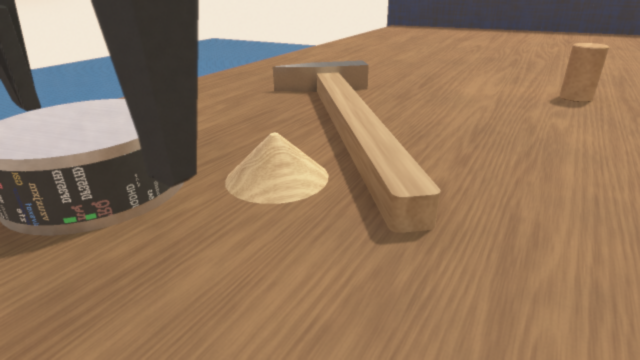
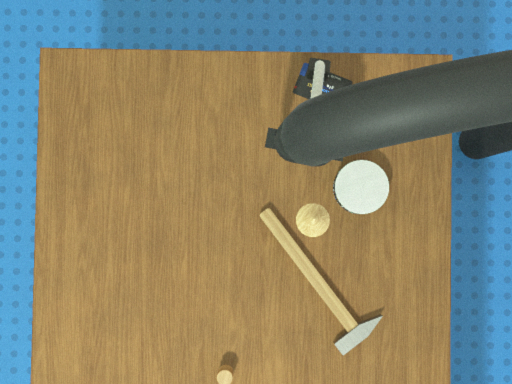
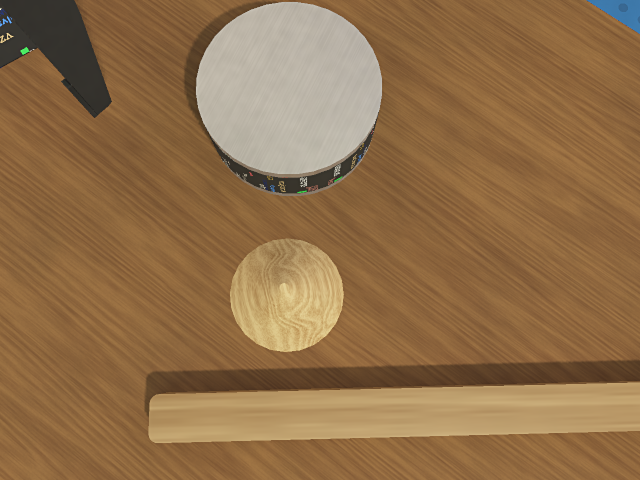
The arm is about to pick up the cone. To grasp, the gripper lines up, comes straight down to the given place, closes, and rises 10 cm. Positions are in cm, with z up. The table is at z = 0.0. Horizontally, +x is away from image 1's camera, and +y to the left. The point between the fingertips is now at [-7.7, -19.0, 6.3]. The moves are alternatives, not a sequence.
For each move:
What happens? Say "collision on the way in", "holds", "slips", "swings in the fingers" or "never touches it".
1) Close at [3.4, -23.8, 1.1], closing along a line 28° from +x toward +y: never touches it
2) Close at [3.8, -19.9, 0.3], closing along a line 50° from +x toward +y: collision on the way in
